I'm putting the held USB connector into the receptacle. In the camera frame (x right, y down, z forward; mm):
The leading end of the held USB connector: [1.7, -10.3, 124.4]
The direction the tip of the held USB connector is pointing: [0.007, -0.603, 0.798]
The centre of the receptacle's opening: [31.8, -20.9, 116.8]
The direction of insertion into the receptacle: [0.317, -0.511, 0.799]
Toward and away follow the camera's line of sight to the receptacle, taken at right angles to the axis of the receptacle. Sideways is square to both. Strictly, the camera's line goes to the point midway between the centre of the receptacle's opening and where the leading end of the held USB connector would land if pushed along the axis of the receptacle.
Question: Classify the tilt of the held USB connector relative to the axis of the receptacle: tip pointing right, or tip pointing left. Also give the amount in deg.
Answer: Left, 18°

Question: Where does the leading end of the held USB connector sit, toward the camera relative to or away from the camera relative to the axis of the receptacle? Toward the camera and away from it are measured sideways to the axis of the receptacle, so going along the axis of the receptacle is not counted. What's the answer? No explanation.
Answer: Away

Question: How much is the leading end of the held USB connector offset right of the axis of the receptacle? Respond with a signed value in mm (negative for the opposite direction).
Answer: -22.5
